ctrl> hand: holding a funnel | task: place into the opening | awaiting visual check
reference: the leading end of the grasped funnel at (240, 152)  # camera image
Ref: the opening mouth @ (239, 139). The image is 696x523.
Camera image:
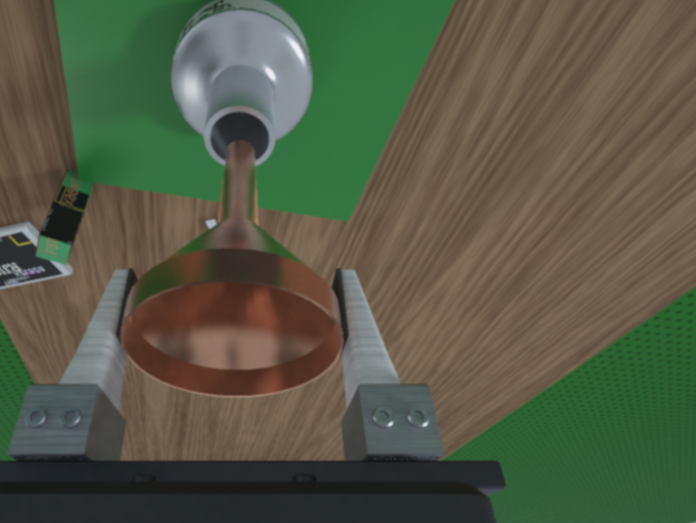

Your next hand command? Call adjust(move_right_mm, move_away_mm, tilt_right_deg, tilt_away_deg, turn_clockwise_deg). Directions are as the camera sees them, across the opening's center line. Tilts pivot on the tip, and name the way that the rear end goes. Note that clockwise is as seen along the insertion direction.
adjust(-0.6, -3.2, 0, 0, 0)

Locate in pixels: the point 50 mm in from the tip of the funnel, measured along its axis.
(237, 239)

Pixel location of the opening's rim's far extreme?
(238, 164)

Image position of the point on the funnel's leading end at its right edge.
(254, 153)

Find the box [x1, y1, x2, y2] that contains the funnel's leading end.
[226, 140, 254, 164]

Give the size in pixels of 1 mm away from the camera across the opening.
2.1

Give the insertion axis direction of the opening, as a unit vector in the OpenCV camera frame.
[0.00, -0.79, 0.62]

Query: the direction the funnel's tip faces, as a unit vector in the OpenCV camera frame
[0.00, -0.79, 0.62]

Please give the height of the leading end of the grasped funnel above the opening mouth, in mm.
5 mm

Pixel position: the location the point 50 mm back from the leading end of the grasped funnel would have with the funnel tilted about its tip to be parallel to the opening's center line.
(237, 239)

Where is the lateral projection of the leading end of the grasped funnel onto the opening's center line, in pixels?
(239, 146)

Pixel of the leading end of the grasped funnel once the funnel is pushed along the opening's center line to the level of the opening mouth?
(240, 146)

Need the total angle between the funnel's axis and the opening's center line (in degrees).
0.1°
